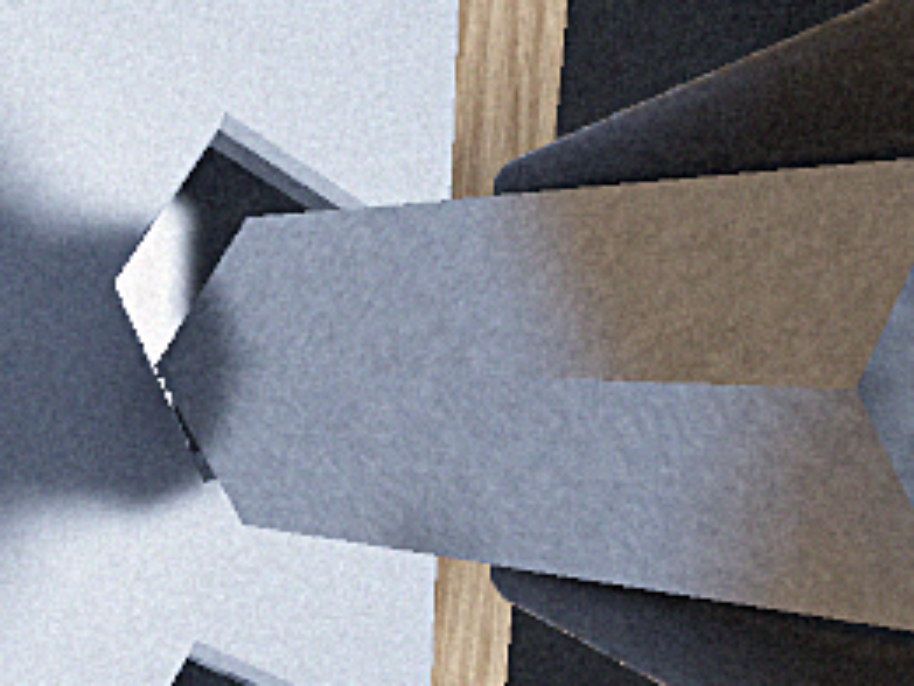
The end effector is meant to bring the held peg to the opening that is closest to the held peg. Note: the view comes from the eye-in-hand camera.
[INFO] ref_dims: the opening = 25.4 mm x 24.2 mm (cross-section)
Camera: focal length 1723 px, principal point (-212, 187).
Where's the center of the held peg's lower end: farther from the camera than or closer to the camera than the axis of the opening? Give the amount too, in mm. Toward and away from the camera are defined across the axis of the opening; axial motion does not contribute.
3.5 mm closer
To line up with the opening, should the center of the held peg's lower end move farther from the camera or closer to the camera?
farther
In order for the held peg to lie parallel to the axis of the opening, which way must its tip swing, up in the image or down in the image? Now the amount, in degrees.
1° up
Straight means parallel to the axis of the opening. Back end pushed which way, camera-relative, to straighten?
Away from the camera.
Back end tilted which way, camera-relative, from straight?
Toward the camera.
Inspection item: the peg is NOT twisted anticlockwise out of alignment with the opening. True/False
False
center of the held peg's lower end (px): (284, 371)
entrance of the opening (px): (258, 300)
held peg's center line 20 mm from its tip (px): (506, 379)
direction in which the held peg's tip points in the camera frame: [-0.42, 0.07, 0.91]
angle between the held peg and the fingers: 6°
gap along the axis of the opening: 5.9 mm
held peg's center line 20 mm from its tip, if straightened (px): (529, 383)
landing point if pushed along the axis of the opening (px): (224, 368)
